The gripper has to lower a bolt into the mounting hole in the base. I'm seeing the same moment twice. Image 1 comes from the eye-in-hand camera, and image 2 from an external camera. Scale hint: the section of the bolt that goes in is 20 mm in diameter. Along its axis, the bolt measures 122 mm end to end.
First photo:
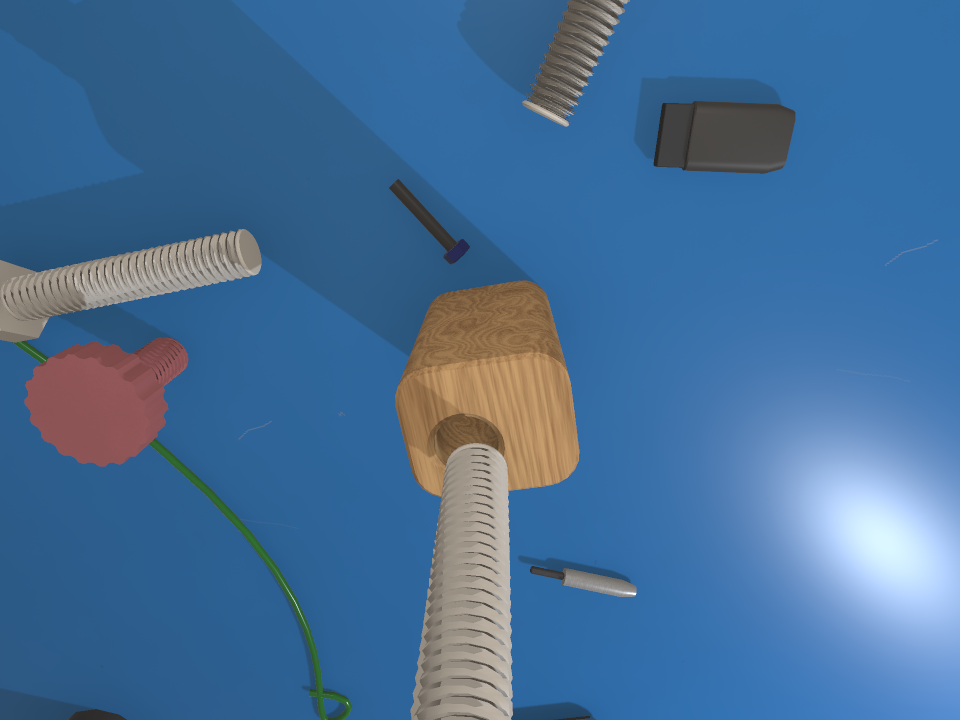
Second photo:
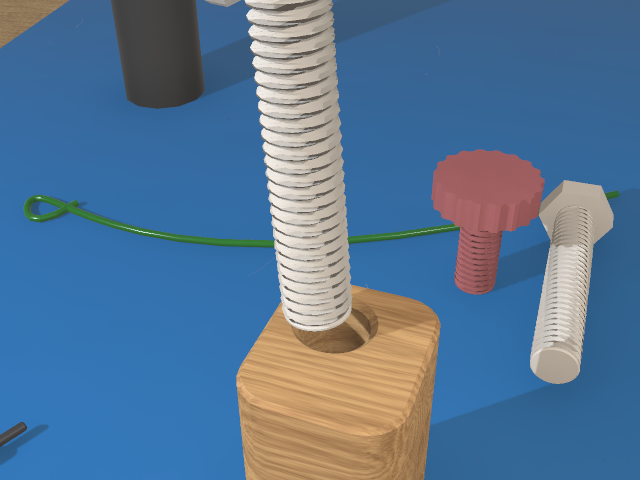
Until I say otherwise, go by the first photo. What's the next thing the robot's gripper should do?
Tilt the bolt's tail end 4.1° towards the camera, pivoting on its leading end. Move the bolt 4.0 mm left and 3.1 mm towards the camera. Then slide it straight in.
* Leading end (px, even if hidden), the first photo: (476, 467)
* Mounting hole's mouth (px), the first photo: (465, 448)
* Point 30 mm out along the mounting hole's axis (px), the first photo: (459, 503)
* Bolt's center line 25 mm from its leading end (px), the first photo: (473, 521)
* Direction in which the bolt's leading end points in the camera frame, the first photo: [0.05, -0.44, 0.90]
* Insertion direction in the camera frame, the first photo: [0.05, -0.37, 0.93]
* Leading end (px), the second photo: (317, 310)
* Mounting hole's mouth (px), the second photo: (334, 322)
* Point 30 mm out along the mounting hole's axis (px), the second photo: (334, 238)
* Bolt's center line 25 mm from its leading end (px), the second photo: (310, 237)
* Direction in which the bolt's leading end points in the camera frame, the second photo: [0.08, 0.83, 0.55]
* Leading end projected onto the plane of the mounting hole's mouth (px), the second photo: (317, 326)
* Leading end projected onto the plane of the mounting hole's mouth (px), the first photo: (477, 457)
